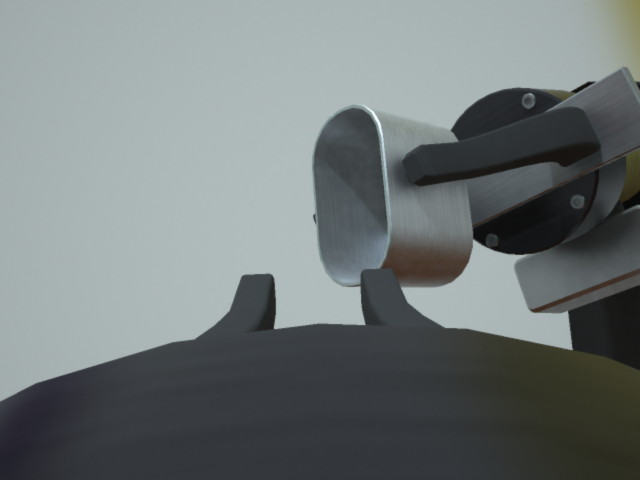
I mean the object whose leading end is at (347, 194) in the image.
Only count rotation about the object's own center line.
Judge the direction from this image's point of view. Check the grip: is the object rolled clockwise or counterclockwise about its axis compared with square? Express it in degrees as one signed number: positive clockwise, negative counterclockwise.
11
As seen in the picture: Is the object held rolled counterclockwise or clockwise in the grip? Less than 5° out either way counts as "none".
Clockwise
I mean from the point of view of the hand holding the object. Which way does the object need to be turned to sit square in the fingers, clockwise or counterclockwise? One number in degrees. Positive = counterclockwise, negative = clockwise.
-11
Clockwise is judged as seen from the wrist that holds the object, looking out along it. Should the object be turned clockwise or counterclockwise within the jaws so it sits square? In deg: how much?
11° clockwise
